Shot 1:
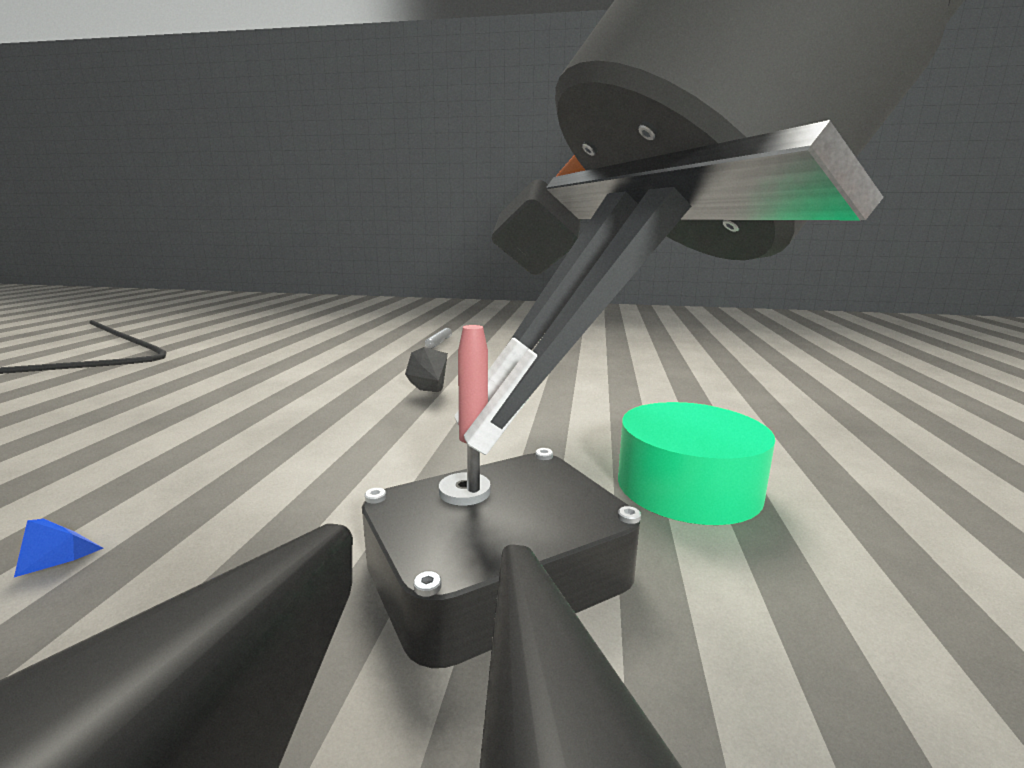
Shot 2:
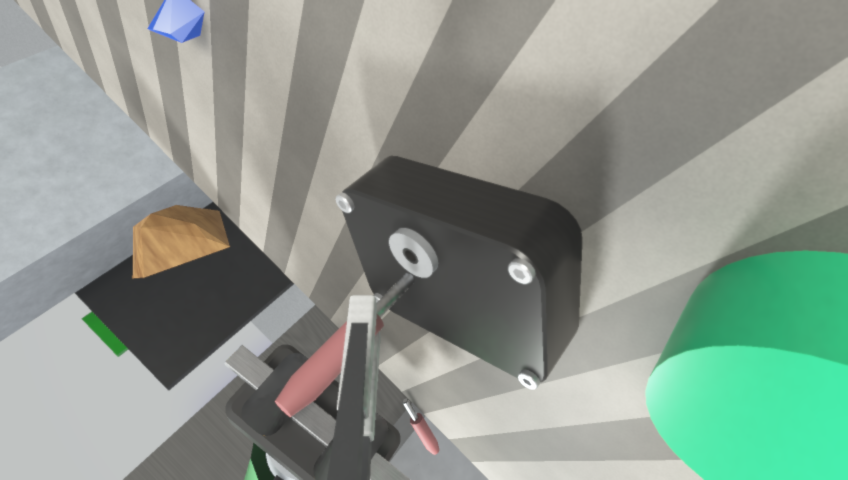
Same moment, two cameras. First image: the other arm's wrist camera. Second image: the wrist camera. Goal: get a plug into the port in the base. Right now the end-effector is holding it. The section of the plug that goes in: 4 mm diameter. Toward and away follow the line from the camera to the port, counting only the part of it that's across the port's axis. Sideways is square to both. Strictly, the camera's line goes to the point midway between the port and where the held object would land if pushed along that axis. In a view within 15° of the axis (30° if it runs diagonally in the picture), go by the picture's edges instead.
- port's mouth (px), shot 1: [464, 484]
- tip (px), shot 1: [473, 490]
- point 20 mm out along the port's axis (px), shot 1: [463, 427]
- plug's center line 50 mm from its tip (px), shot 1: [473, 334]
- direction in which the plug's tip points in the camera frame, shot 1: [-0.02, 0.95, 0.30]
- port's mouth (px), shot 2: [410, 256]
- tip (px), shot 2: [410, 276]
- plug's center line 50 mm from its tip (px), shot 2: [289, 402]
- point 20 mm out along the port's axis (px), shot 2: [365, 299]
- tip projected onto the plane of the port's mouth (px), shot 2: [414, 273]
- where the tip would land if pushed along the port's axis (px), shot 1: [473, 495]
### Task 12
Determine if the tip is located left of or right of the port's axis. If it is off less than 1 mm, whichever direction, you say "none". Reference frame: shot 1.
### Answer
right
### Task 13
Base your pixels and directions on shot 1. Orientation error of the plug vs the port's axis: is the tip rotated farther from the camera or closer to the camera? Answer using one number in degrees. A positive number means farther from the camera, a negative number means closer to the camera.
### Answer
0.1
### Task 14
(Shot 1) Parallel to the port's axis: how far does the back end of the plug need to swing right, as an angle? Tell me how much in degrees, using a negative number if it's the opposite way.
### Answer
-0.6
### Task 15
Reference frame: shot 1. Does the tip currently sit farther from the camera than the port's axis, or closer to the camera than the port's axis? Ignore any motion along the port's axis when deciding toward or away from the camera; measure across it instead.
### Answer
closer
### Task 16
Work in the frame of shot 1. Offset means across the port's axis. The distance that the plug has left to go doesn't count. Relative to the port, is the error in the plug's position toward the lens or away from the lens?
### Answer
Toward the lens
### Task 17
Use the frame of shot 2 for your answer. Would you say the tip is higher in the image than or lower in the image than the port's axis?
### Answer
lower
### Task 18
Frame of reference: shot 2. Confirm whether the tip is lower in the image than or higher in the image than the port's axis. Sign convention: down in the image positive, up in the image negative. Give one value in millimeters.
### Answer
4.6
